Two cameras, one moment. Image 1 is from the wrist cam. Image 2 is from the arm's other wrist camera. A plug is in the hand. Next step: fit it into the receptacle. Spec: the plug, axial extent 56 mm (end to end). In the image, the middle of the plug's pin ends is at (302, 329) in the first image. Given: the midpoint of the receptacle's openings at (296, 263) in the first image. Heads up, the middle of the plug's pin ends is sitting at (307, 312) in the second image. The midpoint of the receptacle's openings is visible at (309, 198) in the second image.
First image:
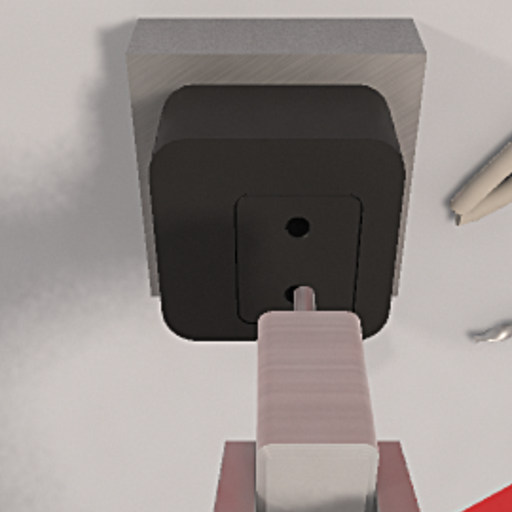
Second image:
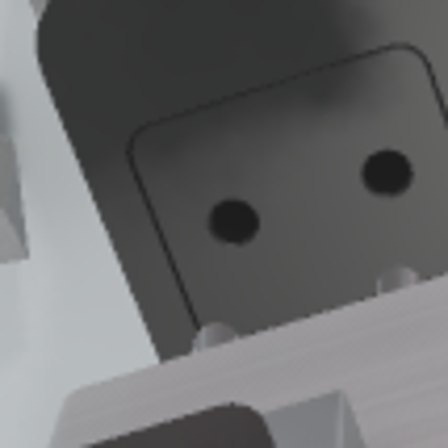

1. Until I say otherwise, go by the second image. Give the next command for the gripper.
It's lined up and straight, so push it straight in.
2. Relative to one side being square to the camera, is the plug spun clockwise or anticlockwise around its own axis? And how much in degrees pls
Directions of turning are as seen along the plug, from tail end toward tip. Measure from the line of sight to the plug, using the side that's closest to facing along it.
Anticlockwise, 22°
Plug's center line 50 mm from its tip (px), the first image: (312, 505)
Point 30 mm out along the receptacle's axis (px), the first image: (300, 339)
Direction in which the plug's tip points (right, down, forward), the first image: [0.00, -0.65, 0.76]
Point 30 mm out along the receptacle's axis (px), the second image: (304, 324)
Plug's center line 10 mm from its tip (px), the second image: (305, 364)
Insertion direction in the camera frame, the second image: [0.02, -0.24, 0.97]
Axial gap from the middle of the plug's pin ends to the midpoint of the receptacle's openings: 26.8 mm
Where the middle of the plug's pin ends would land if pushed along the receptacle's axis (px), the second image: (312, 202)
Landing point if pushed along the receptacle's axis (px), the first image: (298, 262)
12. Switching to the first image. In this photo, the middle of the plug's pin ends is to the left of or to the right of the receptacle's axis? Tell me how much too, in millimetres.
Right, 0.5 mm
